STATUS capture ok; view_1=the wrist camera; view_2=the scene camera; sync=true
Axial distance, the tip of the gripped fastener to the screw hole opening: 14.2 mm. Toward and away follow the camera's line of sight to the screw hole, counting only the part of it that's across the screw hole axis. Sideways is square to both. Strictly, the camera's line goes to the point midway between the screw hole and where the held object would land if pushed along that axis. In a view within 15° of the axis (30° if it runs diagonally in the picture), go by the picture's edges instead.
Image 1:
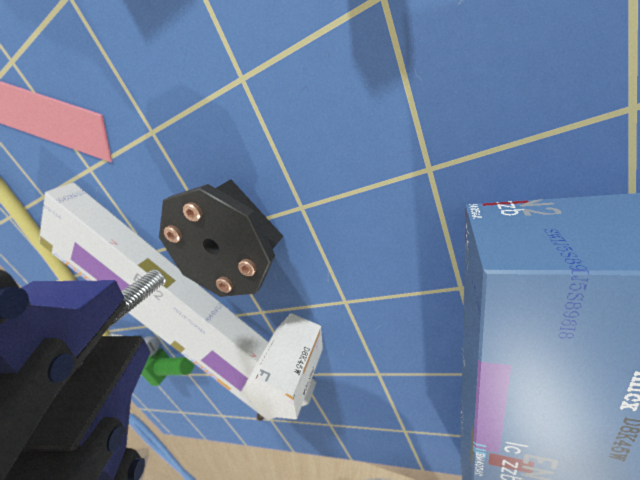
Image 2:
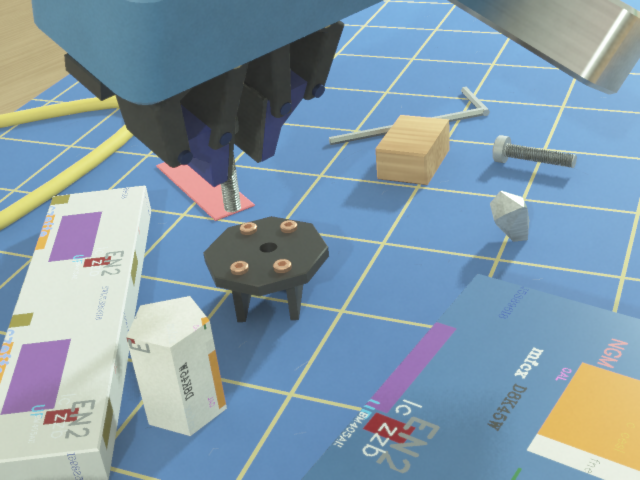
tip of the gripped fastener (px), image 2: [232, 208]
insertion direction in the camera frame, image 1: [0.30, -0.49, 0.82]
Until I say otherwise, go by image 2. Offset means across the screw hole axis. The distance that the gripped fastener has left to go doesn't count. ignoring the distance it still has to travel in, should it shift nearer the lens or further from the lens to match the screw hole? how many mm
nearer the lens, 5.8 mm
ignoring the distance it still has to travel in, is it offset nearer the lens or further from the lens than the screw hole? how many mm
further from the lens, 5.8 mm
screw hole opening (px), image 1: [211, 246]
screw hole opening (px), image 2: [268, 247]
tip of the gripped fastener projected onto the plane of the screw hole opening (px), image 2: [238, 243]
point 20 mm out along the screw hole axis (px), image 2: [261, 197]
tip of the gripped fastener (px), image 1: [157, 277]
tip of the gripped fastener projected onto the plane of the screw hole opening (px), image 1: [188, 253]
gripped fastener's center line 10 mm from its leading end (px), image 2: [229, 182]
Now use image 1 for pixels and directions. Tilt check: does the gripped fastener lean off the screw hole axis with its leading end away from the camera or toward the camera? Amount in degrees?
away, 1°
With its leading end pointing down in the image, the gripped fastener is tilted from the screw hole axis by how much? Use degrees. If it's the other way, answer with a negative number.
1
